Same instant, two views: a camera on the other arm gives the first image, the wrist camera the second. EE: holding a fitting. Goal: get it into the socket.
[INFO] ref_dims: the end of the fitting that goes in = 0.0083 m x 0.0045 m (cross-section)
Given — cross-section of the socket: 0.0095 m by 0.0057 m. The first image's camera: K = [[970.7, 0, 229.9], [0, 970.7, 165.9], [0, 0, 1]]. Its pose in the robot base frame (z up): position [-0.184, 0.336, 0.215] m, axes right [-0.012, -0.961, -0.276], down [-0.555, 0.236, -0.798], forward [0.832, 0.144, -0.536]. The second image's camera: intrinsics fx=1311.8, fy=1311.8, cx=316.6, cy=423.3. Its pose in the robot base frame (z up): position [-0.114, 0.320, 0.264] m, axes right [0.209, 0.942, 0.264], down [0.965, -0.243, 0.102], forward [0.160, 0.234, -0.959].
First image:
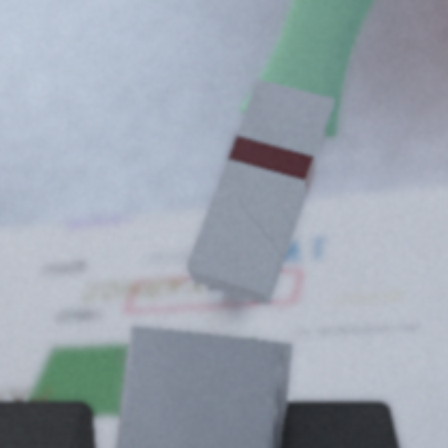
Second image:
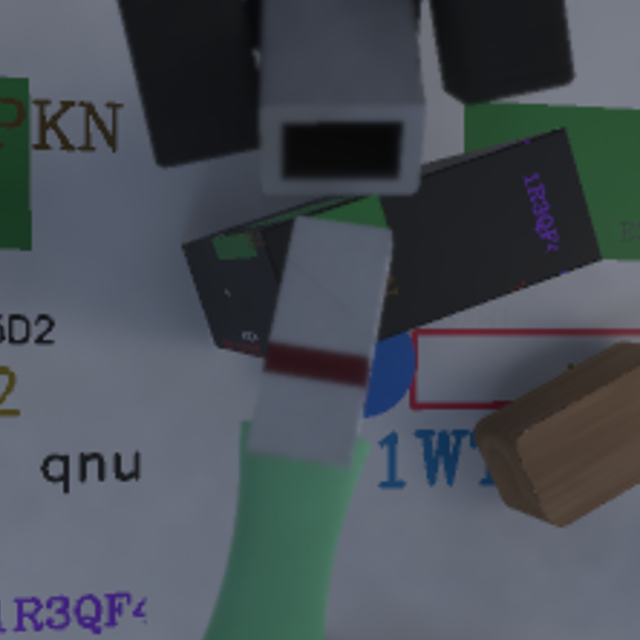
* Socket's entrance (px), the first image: (214,334)
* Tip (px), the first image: (227,288)
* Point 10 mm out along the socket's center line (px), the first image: (226,225)
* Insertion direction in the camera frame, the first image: [-0.11, 0.98, -0.16]
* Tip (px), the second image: (344,236)
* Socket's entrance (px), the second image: (341,151)
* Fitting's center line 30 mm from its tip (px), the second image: (279,566)
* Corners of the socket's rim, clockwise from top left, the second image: (285,125), (399,124), (395,176), (285,177)
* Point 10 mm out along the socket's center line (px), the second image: (345,235)
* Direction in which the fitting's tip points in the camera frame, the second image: [0.17, -0.90, 0.39]
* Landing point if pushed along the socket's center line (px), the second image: (342,199)
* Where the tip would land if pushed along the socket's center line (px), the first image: (222,334)
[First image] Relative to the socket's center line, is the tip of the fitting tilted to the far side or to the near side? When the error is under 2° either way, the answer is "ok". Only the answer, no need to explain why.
Near side
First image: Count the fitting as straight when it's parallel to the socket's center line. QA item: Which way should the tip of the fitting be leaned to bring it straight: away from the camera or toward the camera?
The tip should be leaned 12° away from the camera.
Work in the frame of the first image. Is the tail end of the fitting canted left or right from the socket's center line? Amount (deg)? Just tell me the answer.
Right, 13°
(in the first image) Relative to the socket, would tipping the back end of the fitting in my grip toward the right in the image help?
No
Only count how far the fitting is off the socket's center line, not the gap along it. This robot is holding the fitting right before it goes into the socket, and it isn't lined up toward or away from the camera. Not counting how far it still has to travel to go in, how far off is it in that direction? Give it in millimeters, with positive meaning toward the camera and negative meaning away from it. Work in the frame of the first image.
-6 mm
